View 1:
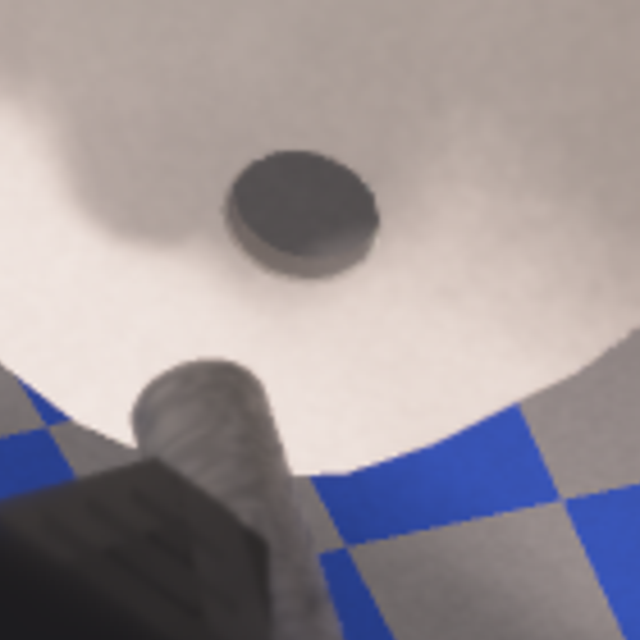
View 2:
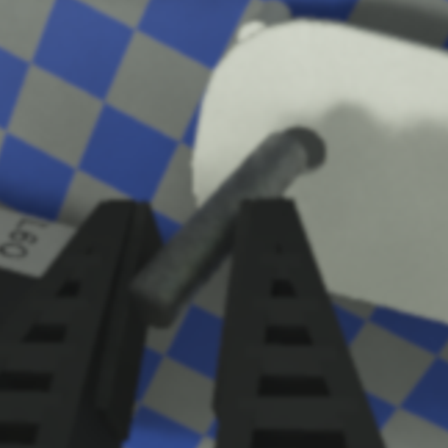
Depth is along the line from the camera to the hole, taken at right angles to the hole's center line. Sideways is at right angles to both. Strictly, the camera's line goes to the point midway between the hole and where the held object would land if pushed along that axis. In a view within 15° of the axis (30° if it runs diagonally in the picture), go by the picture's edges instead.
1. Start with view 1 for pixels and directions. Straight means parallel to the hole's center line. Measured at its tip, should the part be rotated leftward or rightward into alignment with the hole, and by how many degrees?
Rightward, 21.7°
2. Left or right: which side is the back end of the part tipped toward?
Right
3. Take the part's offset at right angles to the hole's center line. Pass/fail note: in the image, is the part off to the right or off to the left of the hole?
Off to the left
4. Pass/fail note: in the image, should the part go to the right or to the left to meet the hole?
To the right
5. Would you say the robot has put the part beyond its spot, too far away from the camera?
Yes
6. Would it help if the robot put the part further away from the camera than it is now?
No
